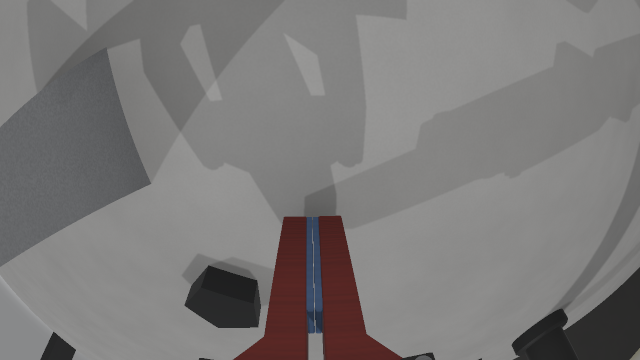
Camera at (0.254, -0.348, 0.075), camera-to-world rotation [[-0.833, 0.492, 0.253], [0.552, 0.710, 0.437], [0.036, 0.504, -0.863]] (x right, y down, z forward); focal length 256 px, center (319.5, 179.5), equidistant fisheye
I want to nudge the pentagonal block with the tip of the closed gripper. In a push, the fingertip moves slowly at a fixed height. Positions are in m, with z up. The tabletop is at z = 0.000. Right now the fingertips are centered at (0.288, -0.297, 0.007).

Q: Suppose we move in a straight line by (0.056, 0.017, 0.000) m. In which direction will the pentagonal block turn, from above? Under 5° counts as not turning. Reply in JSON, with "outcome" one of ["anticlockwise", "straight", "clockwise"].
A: {"outcome": "clockwise"}

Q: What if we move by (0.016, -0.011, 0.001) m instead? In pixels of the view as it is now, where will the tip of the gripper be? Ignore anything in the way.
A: (258, 234)

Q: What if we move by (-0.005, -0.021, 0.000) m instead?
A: (288, 184)
